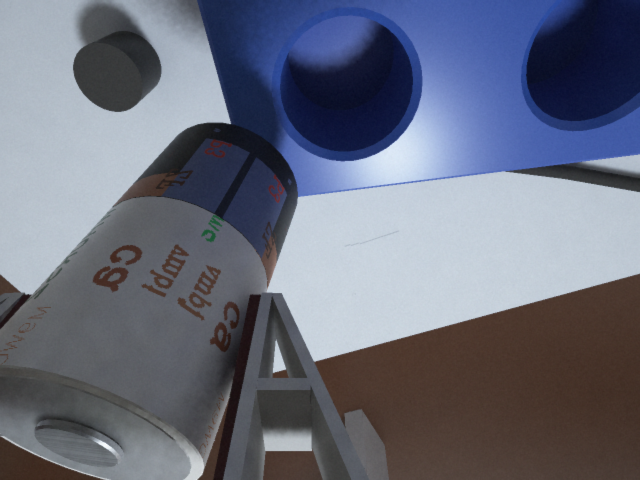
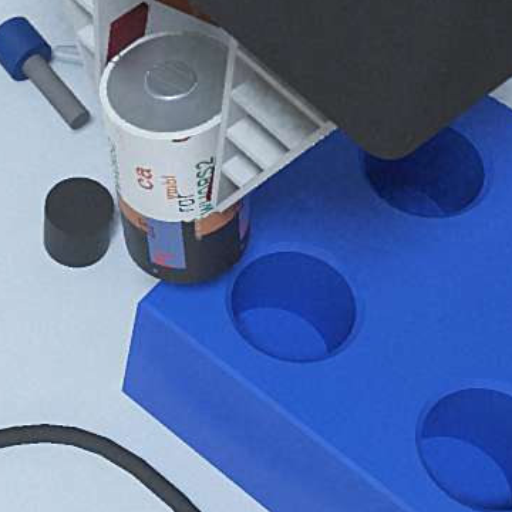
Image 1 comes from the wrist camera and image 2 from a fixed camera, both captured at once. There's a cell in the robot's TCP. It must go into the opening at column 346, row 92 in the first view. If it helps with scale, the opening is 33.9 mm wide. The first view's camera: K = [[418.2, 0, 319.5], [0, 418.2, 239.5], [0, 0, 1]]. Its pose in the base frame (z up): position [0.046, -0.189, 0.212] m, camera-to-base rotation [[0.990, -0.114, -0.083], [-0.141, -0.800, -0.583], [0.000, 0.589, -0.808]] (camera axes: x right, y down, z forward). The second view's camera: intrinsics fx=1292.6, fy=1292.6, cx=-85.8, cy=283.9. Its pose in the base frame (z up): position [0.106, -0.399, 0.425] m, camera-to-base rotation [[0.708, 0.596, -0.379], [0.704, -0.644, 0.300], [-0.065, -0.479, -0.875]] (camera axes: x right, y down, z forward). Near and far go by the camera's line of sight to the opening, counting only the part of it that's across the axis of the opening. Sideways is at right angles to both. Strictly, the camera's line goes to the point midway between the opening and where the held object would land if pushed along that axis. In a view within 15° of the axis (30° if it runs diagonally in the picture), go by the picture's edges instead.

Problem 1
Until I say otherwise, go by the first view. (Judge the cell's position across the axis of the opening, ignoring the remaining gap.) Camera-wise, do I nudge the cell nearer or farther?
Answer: nearer
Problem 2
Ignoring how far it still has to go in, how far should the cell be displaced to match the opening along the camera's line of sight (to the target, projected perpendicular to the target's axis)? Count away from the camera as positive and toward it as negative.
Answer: -21.6 mm
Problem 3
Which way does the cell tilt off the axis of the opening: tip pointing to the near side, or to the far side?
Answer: Near side
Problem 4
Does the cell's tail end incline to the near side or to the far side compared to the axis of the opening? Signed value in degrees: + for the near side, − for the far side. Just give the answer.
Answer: -7
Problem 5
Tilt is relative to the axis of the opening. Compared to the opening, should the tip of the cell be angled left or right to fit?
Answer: Left.
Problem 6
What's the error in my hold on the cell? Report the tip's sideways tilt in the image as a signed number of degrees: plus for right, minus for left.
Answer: 9°
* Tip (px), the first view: [231, 185]
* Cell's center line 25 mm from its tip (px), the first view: [190, 255]
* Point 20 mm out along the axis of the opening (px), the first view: [351, 120]
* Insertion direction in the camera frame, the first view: [0.00, -0.59, 0.81]
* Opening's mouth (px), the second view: [294, 300]
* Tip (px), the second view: [186, 232]
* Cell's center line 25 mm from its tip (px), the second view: [180, 176]
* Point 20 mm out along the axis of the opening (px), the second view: [309, 265]
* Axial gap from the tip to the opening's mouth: 17.9 mm
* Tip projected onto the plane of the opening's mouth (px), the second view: [179, 265]
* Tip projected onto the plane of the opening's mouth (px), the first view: [242, 154]
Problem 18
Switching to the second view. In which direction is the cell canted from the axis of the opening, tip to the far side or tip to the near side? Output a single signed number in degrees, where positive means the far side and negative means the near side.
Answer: -1
